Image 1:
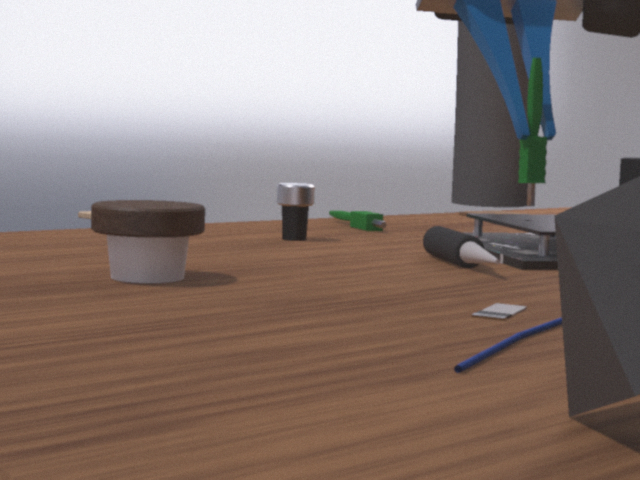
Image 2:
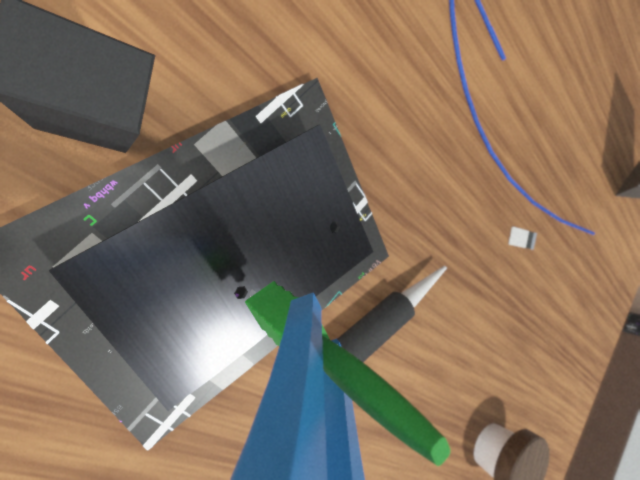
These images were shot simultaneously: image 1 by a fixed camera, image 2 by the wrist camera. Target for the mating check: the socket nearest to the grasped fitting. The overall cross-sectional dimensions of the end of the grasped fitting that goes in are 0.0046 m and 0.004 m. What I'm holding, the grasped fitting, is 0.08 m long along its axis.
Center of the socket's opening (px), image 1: (527, 220)
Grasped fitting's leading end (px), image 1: (530, 206)
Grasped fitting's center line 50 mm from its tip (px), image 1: (534, 113)
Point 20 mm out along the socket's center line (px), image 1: (530, 183)
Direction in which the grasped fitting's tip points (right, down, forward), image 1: [-0.03, 1.00, 0.08]
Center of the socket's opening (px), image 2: (241, 292)
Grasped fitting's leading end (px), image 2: (254, 294)
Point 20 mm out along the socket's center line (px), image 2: (262, 309)
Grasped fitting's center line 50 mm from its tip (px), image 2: (332, 359)
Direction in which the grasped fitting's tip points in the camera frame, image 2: [-0.49, -0.15, 0.86]
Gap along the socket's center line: 7.9 mm
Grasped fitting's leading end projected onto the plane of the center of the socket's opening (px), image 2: (246, 288)
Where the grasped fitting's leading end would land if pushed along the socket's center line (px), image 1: (530, 220)

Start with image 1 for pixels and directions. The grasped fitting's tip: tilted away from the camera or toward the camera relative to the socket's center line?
Toward

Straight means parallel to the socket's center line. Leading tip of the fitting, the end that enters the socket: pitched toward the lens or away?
Toward the lens

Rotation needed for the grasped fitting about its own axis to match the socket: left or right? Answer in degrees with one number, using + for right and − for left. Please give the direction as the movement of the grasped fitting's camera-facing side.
0

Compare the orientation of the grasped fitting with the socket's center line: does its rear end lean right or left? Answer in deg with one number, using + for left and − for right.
1

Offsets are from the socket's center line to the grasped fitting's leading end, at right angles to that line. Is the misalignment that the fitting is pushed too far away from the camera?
No

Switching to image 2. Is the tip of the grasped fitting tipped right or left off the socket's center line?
Right

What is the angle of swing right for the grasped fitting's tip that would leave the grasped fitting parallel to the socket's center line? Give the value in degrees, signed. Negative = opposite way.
-2

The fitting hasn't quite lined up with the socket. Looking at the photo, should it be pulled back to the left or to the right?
It should be pulled back to the left.
